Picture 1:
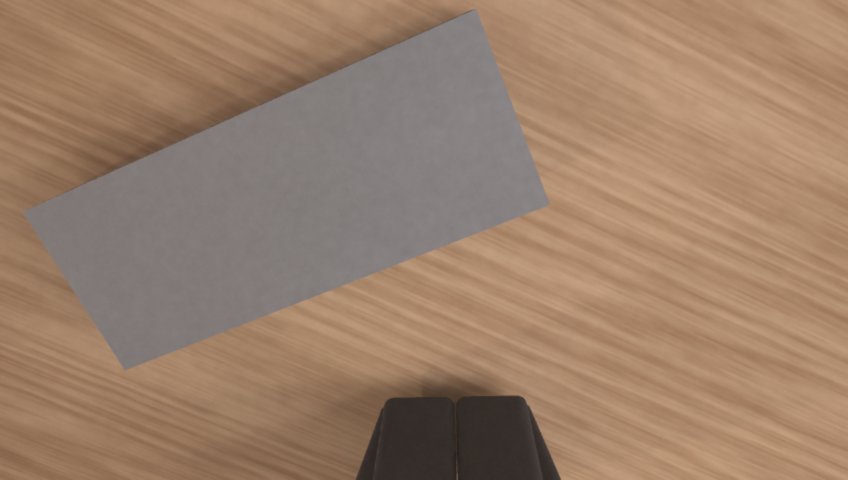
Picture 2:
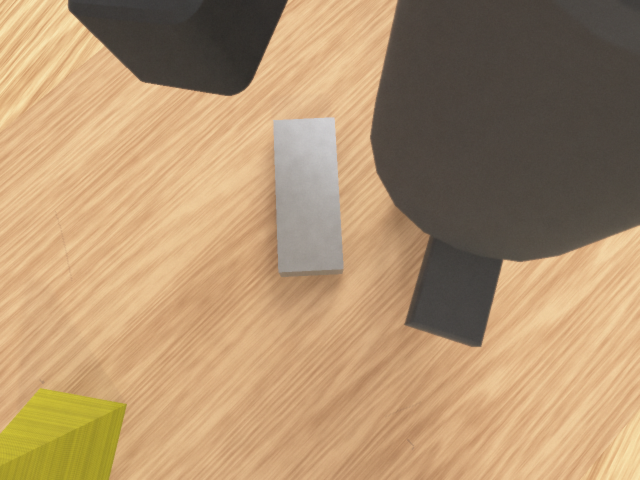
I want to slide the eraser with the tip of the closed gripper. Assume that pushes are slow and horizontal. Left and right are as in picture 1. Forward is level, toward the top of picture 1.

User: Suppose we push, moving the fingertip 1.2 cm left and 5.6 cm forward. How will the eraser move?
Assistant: It slides, and turns counterclockwise by about 55° (seen from above).

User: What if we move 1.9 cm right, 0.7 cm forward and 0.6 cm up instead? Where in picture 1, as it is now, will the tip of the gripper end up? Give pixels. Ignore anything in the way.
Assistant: (604, 444)
